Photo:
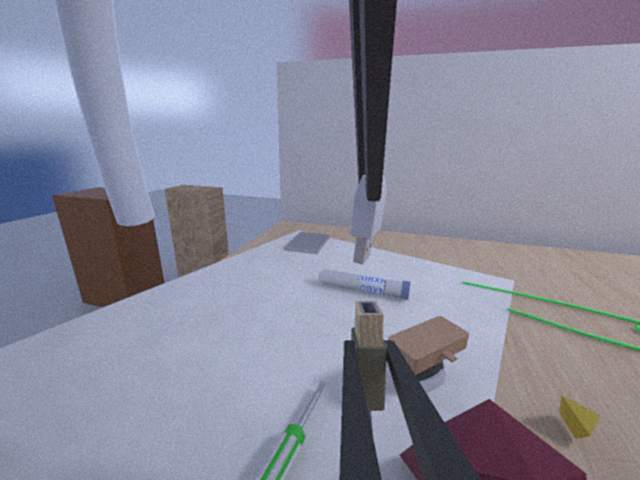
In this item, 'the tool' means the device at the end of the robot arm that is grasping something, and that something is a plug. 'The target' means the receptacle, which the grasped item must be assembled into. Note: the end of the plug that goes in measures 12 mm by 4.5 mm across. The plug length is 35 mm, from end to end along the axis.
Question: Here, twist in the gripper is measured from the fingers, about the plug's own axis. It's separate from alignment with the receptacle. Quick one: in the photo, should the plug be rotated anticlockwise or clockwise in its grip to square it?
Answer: It should be rotated anticlockwise in its grip.

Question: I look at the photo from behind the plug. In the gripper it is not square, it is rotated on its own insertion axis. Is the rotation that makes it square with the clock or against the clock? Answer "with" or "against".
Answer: against

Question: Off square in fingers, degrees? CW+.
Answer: +24°

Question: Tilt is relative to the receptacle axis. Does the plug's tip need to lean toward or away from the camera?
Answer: It needs to lean toward the camera.

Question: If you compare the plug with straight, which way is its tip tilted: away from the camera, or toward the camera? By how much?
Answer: Away from the camera, 13 degrees

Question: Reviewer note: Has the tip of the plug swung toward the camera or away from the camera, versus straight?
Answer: The tip has swung 13° away from the camera.

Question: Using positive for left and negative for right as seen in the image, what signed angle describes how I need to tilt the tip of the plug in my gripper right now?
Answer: -7°

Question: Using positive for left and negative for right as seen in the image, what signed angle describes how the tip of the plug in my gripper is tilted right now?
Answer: 7°

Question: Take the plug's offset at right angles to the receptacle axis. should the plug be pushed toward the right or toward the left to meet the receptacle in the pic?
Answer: toward the right

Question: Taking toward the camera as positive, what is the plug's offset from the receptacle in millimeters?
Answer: -3.3 mm

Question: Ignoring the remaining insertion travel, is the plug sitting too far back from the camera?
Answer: Yes.

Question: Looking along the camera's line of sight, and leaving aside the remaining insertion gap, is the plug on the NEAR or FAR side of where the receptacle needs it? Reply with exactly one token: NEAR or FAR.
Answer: FAR

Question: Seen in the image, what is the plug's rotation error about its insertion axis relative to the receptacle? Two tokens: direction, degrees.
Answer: clockwise 23

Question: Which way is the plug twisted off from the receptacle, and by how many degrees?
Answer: Clockwise, 23°
